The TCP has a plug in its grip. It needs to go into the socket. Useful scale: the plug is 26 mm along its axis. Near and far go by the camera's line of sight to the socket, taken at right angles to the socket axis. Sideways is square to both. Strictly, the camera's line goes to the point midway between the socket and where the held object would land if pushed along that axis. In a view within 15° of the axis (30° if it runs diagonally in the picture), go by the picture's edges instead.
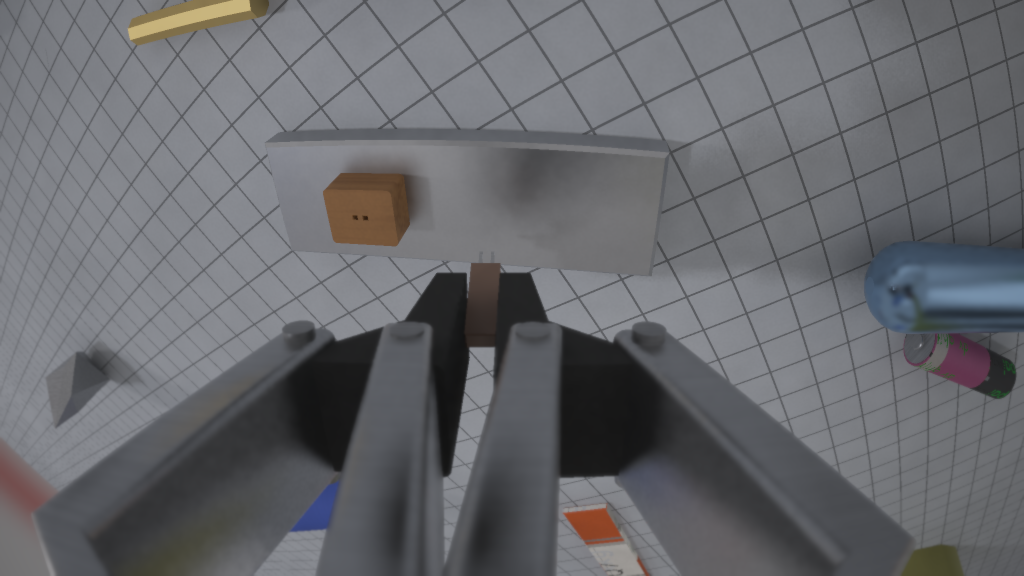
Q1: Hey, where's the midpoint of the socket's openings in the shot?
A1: (360, 218)

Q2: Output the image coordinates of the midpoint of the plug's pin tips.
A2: (487, 252)

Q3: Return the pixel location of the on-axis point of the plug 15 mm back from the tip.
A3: (484, 299)

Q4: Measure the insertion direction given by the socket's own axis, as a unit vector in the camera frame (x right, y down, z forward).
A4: [0.15, -0.60, 0.79]

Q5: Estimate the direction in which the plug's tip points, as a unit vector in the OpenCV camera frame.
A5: [0.00, -0.65, 0.76]

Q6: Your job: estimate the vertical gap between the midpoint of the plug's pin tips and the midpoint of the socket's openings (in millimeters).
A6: 0.4

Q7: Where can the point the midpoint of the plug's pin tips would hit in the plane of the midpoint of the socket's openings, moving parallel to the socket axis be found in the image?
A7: (487, 251)

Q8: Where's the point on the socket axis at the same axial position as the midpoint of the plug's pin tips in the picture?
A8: (359, 219)

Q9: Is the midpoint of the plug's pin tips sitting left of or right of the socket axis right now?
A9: right

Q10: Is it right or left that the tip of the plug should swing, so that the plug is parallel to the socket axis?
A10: right

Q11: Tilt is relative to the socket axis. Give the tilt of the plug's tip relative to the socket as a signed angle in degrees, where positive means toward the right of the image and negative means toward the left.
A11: -9°
